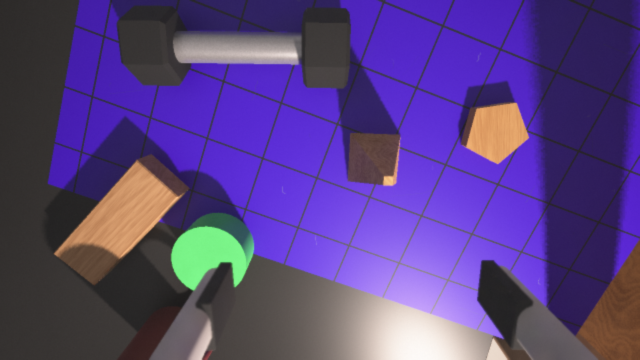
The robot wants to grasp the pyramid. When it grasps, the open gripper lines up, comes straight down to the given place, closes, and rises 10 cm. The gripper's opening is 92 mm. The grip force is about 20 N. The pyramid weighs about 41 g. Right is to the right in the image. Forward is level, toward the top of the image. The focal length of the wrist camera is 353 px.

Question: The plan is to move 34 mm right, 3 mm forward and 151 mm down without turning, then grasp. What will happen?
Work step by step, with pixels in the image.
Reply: Open fingertips: (325, 176) and (443, 174)
Their height above the table: 57 mm
Way in: clear.
The fingers overlap it by 25 mm from their tips.
Width at the pads: 18 mm
Once gripped, the pads press on it about 15° from head-on.
Weight: about 41 g
Center of mass: (377, 163), 3 mm horizontally from the middle of where it's gripped
The pads can hold that.
Answer: It's held firmly, and lifts cleanly.

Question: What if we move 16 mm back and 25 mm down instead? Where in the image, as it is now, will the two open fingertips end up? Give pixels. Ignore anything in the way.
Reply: (250, 284) and (451, 282)

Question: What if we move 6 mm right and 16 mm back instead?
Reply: (251, 318) and (488, 317)
